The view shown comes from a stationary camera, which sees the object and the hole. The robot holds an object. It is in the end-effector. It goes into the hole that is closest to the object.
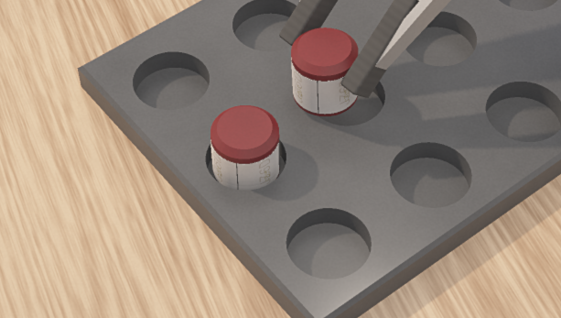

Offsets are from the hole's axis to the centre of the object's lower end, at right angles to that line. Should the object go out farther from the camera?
Yes
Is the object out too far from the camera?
No
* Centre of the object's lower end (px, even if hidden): (325, 96)
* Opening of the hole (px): (346, 95)
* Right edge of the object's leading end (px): (351, 96)
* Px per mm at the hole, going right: 3.2
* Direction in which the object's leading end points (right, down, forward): [0.04, 0.67, 0.74]
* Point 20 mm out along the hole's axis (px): (348, 52)
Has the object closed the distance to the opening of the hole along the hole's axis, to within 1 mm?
Yes
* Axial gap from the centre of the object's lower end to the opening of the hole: 1 mm
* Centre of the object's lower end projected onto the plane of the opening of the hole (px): (325, 97)
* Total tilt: 3°
